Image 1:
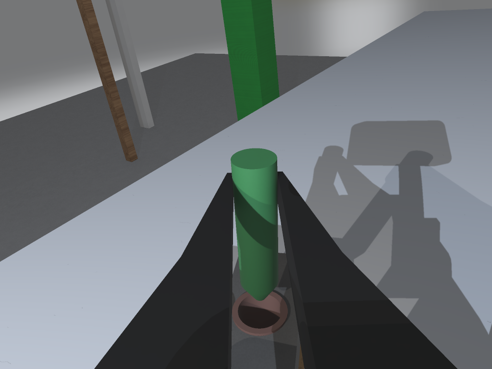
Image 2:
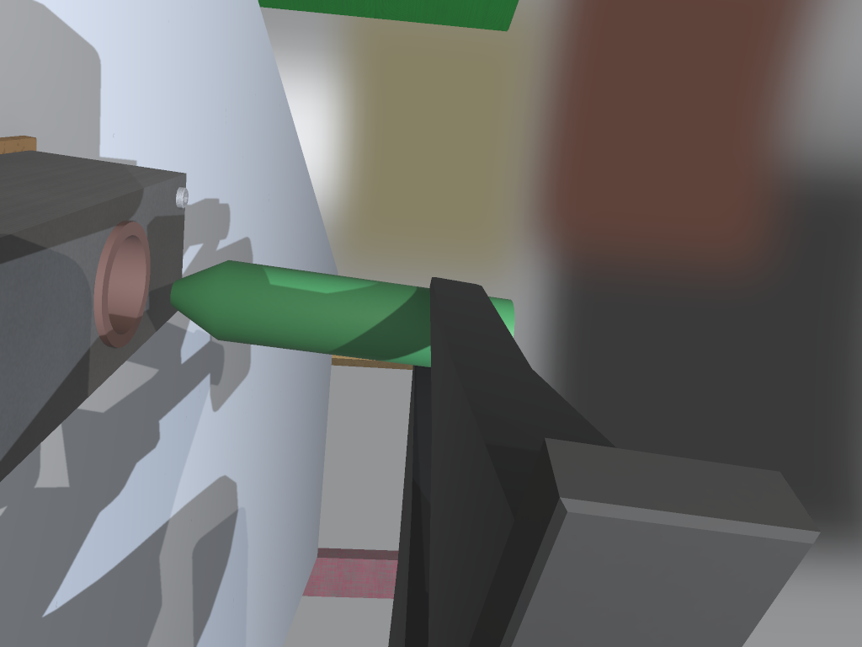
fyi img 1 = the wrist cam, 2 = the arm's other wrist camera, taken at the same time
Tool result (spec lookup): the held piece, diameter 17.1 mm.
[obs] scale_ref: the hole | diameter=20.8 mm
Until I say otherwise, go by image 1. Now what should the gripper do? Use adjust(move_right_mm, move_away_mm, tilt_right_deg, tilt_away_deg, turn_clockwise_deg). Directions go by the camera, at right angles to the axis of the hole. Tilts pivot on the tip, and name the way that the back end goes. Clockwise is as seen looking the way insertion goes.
adjust(-0.5, 0.2, 0, 0, 0)
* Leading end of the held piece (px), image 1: (260, 296)
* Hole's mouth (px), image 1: (259, 310)
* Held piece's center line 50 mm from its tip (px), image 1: (256, 205)
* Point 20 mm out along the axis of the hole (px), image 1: (258, 279)
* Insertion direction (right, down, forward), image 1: [0.05, 0.86, 0.50]
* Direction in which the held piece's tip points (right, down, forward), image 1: [0.05, 0.86, 0.50]
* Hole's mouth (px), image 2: (128, 285)
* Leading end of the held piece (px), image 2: (174, 293)
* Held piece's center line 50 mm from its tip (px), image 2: (411, 325)
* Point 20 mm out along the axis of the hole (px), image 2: (226, 297)
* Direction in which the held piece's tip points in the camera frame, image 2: [-0.99, -0.13, -0.10]
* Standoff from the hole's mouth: 9.4 mm
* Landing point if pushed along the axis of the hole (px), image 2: (128, 287)
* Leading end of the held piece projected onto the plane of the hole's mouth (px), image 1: (260, 310)
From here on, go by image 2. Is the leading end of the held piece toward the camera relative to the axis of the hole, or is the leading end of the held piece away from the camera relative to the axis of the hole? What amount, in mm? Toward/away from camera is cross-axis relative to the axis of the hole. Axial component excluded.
Away, 0.1 mm
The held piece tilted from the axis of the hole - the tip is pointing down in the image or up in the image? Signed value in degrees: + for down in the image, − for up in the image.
0
